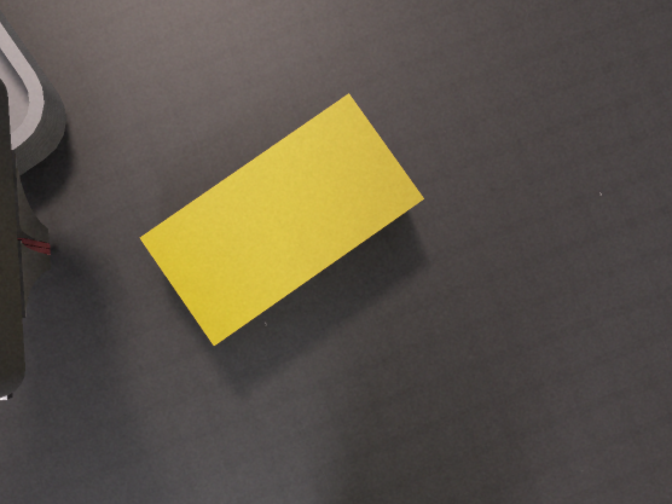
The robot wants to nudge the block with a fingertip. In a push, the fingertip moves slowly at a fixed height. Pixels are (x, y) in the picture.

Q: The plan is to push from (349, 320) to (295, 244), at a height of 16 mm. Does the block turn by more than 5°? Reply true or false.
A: false

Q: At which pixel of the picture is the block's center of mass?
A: (282, 222)

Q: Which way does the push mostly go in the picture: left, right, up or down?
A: up
